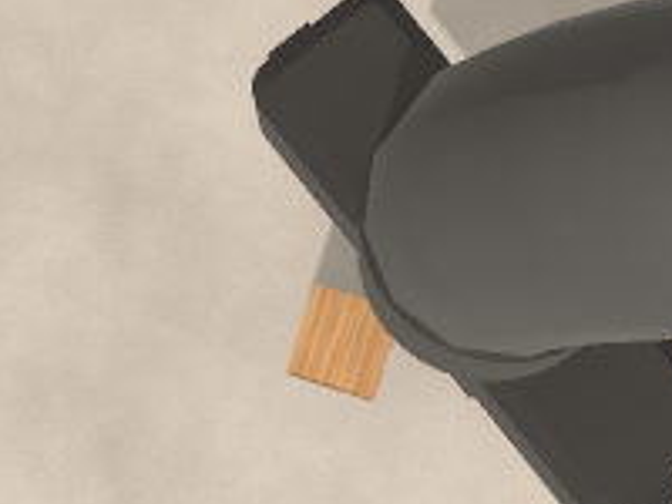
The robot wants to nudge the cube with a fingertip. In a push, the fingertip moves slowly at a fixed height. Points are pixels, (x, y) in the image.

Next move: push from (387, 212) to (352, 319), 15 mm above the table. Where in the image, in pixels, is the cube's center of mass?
(344, 343)

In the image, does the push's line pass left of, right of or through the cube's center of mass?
Through it

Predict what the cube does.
It slides along with almost no turn.
